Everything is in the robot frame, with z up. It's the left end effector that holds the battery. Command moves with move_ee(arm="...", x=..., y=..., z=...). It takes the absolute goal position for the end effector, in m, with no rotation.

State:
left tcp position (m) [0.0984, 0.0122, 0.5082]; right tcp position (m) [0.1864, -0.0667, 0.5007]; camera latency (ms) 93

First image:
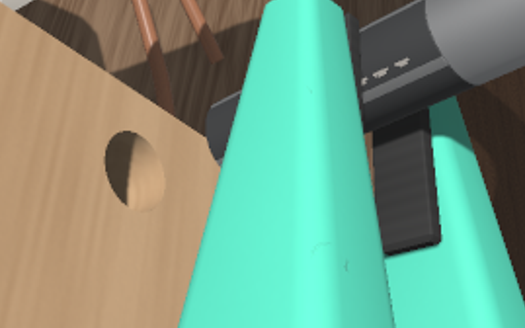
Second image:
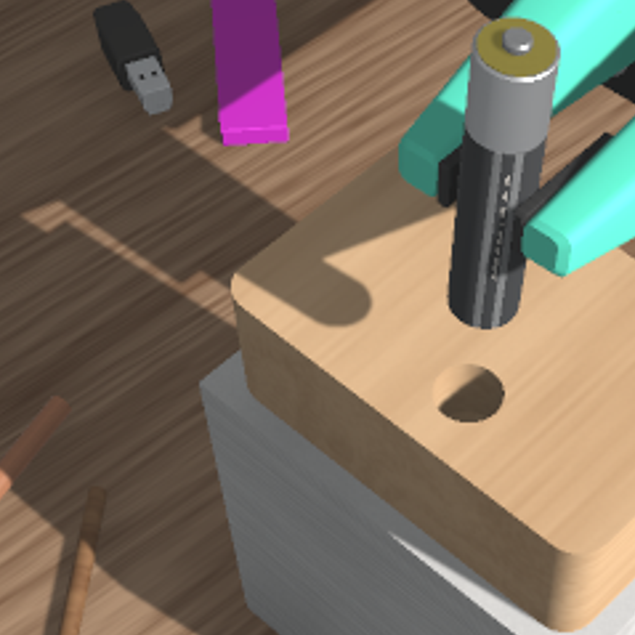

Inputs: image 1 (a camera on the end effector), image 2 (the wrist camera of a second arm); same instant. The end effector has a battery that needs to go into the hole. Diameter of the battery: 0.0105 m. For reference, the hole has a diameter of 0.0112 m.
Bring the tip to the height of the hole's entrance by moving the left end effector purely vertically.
move_ee(arm="left", x=0.0984, y=0.0122, z=0.4899)
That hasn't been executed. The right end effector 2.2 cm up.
move_ee(arm="right", x=0.1864, y=-0.0667, z=0.5227)
